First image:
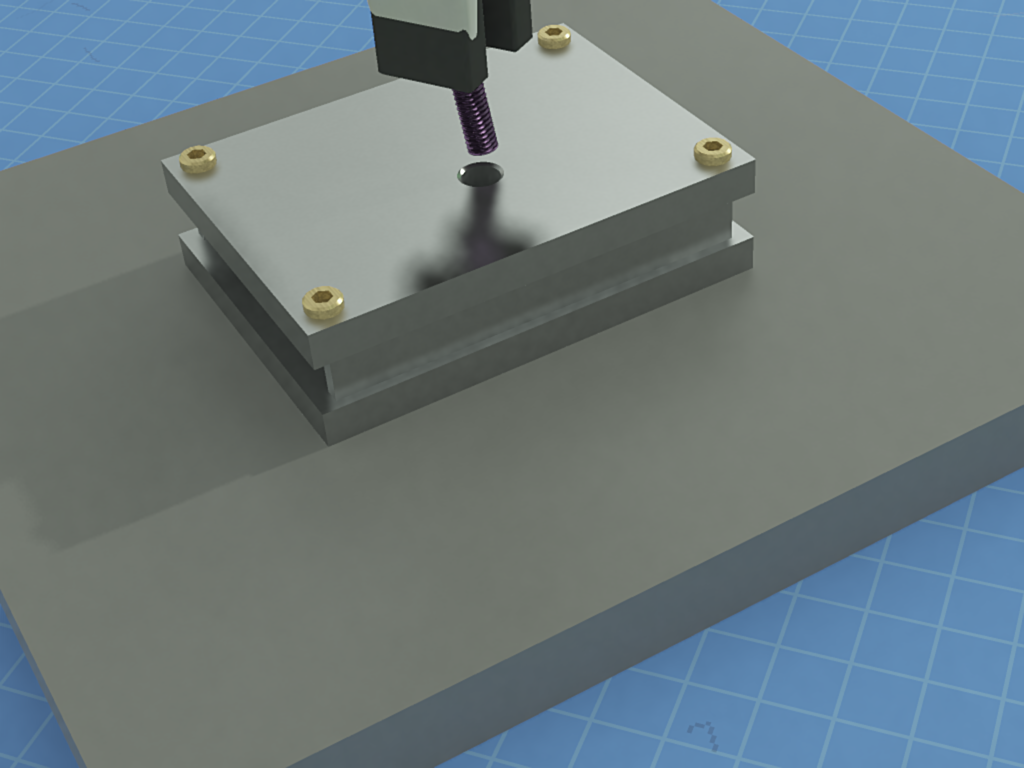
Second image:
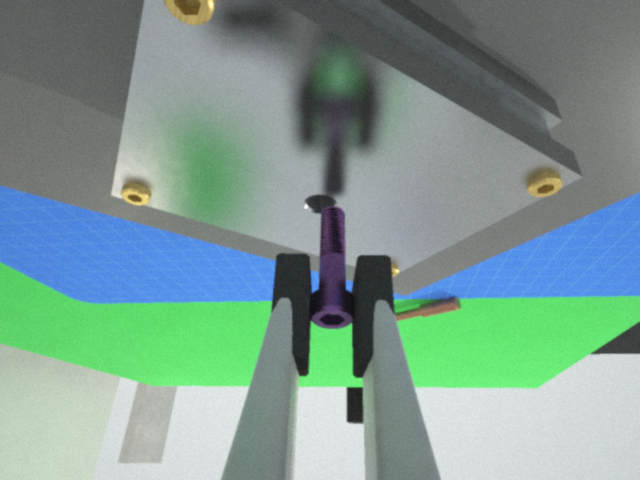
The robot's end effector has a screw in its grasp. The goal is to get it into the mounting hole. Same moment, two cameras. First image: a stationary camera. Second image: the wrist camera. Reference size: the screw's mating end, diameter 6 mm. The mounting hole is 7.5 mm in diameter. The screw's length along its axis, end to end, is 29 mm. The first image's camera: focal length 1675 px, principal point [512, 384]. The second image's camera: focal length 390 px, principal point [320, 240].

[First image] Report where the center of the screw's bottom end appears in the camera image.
[483, 149]

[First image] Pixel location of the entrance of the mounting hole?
[480, 174]

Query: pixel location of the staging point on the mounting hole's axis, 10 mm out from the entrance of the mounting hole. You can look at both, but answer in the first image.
[476, 126]

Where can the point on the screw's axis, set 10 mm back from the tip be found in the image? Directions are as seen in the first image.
[470, 99]

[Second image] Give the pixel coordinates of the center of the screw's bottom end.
[332, 213]

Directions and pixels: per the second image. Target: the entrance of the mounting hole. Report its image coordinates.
[320, 204]

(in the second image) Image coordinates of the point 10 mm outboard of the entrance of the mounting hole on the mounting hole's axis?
[318, 239]

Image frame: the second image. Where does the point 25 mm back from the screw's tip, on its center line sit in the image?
[332, 302]

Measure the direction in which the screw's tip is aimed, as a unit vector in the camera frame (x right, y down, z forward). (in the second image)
[0.03, -0.77, 0.63]

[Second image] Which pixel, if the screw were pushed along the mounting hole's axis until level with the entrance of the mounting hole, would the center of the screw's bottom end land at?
[333, 202]

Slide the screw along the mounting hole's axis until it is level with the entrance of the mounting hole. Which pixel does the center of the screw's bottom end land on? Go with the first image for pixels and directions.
[484, 164]

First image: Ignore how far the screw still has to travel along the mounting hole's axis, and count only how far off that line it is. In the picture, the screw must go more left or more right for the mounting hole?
More left

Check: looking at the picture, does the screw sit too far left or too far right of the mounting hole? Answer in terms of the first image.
Too far right

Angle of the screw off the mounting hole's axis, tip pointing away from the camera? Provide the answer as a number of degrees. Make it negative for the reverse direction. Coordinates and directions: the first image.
-6

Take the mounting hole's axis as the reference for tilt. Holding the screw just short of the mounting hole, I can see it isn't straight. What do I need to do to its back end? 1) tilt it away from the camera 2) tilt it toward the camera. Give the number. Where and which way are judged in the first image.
2

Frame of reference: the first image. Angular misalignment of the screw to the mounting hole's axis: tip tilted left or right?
Right

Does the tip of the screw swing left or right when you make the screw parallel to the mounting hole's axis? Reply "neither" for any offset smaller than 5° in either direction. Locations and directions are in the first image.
Left

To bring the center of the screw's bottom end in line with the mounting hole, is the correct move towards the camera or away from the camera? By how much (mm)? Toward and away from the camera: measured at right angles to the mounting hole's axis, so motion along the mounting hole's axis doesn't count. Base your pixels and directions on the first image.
Towards, 3.2 mm

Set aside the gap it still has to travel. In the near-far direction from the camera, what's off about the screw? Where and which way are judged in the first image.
It's too far from the camera.
